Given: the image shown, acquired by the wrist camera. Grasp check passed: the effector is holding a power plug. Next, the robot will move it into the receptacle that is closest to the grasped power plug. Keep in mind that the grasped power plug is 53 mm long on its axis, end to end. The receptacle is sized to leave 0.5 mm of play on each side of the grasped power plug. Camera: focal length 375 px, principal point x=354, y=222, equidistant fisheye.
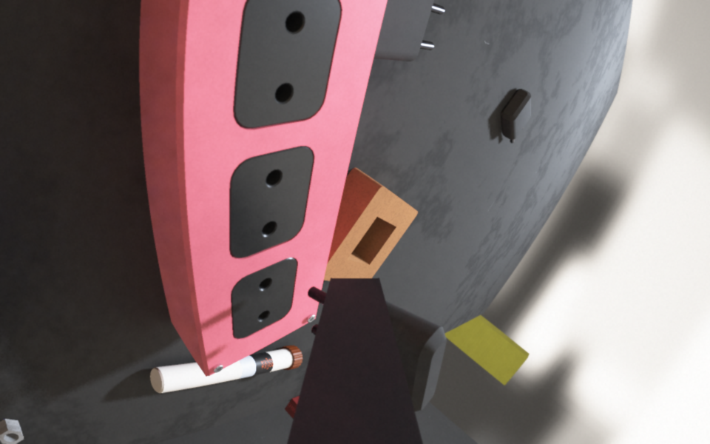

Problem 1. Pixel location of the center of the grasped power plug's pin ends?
x=312, y=310

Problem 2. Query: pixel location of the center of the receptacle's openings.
x=264, y=301

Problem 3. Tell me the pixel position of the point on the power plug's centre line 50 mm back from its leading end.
x=424, y=372

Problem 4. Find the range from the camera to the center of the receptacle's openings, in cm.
14.7 cm

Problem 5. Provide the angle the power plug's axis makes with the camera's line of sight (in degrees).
56°

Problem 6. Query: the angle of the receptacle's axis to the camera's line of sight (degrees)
59°

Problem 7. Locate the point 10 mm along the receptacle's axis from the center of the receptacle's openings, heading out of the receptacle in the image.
x=279, y=318

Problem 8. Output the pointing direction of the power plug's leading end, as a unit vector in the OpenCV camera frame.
[-0.78, -0.29, 0.56]

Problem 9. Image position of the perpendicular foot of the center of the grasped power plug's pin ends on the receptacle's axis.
x=285, y=324

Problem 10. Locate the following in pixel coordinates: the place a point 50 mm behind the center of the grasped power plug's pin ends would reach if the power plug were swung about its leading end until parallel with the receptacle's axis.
x=407, y=402

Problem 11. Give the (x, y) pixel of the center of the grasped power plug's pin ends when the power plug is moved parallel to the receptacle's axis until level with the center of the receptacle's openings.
x=291, y=288

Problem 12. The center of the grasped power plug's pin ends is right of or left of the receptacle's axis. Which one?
Right

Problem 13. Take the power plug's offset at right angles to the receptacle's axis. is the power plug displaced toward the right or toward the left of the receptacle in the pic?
toward the right

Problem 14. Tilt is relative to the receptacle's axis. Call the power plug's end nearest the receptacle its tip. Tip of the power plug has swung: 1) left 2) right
1

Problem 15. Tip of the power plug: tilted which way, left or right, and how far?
12° to the left

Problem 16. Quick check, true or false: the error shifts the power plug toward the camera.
False

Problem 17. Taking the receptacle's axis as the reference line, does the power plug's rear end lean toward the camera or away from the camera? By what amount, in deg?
Toward, 10°

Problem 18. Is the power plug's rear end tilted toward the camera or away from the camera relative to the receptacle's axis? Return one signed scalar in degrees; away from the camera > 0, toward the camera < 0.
-10
